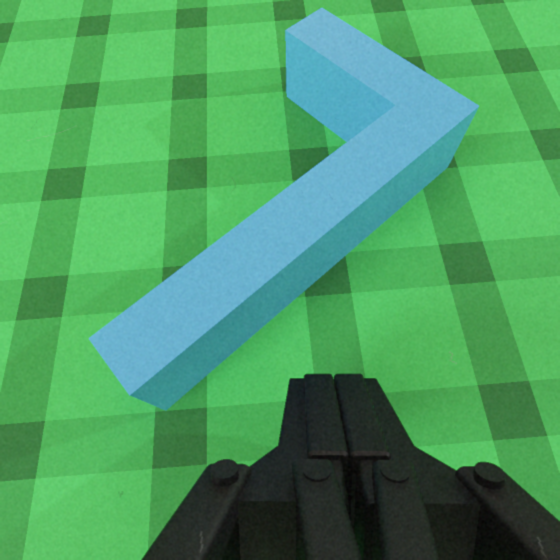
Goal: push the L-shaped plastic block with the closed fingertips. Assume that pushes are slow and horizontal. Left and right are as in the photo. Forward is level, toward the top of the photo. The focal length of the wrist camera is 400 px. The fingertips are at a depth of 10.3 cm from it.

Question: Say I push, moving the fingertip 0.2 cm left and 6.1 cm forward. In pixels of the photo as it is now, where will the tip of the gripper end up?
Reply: (316, 212)

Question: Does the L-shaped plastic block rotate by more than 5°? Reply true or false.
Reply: true

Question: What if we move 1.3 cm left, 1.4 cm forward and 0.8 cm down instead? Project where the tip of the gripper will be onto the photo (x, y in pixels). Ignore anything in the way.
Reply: (282, 364)

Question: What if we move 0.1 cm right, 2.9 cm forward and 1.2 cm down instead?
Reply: (328, 318)
